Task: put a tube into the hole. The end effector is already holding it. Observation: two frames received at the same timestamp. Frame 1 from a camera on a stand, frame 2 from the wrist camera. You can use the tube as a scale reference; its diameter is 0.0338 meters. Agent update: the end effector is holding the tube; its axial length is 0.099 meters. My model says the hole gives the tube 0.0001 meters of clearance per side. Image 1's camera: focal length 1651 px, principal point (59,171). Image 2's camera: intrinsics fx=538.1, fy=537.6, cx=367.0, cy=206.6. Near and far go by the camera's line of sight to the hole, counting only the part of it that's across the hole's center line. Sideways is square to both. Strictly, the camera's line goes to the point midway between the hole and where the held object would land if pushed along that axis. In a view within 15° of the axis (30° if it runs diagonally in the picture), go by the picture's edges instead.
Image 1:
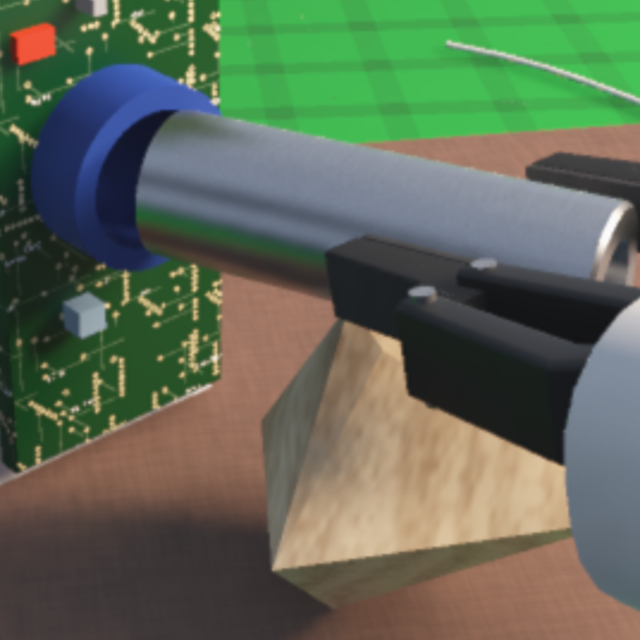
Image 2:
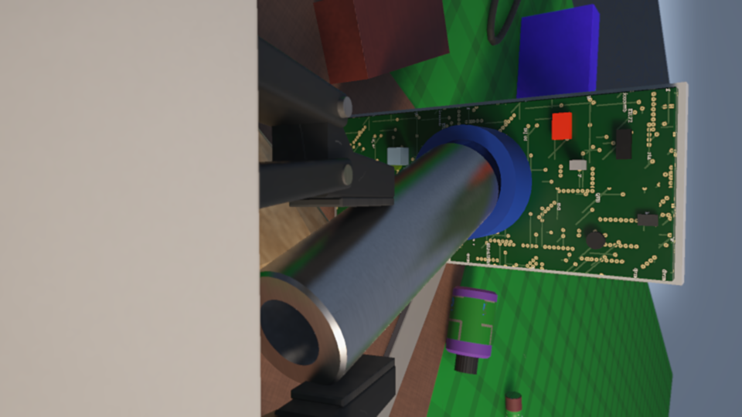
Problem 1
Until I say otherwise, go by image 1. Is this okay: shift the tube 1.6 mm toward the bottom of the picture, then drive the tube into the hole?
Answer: Not yet. Tilt the tube's back end 13° toward the bottom of the picture and 16° nearer to the camera, pivoting on its tip. Then make that move, and push it straight in.
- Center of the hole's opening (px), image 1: (154,180)
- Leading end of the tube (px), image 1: (174,182)
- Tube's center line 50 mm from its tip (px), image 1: (381,231)
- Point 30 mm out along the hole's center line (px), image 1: (241,227)
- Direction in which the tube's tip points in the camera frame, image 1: [-0.83, -0.20, 0.52]
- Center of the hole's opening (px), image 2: (460,182)
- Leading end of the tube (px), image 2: (455,185)
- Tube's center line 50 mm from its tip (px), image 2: (389,244)
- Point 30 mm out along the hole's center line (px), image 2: (421,183)
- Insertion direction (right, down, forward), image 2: [0.59, -0.05, 0.81]
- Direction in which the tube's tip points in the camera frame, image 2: [0.54, -0.40, 0.74]
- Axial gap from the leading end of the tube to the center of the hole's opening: 6.1 mm
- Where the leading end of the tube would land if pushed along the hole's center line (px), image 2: (463,185)
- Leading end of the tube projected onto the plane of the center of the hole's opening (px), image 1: (157,173)
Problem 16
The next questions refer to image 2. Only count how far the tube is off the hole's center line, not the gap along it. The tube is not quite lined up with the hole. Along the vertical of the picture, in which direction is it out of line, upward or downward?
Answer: Downward
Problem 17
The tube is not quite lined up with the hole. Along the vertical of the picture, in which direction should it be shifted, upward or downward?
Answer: Upward
